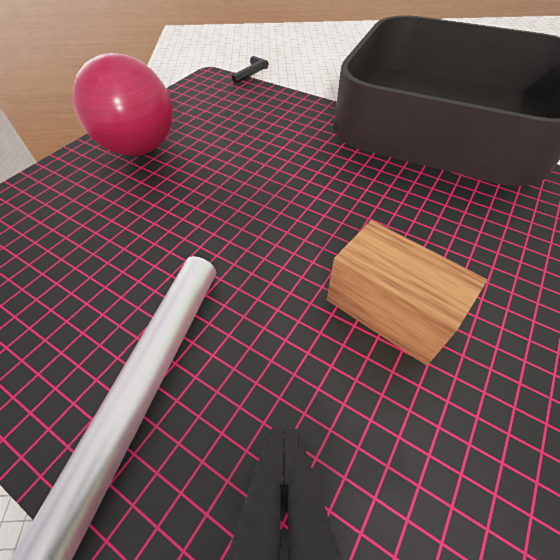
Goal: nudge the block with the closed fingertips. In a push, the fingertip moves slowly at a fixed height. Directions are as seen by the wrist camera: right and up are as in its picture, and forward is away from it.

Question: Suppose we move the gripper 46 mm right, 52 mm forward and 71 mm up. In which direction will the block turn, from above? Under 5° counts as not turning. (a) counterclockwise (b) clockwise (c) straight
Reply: b

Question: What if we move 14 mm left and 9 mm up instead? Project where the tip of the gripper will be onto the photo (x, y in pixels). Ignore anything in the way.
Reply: [251, 419]
